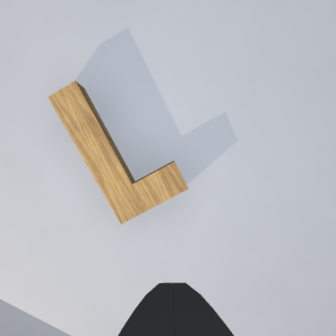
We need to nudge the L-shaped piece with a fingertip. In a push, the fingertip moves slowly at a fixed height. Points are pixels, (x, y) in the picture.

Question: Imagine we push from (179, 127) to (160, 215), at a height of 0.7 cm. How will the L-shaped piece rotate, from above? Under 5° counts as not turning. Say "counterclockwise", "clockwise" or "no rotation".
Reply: clockwise
